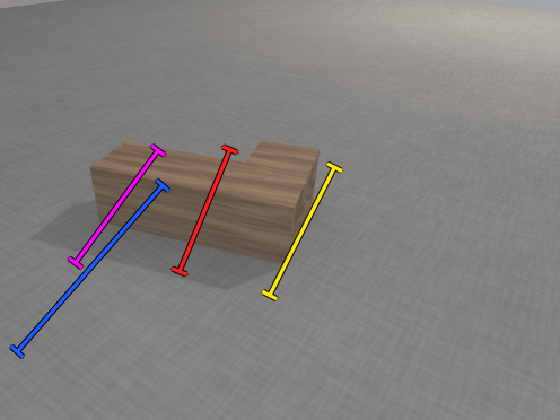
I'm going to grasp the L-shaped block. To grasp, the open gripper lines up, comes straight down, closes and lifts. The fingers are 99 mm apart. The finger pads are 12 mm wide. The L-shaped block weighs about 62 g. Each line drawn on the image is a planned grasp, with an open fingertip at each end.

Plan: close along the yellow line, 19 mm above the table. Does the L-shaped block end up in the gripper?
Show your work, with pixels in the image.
Open fingertips: (269, 295) and (334, 167)
Way in: clear.
The fingers overlap it by 10 mm from their tips.
They only catch its edge, so the first finger pushes it aside.
Answer: No
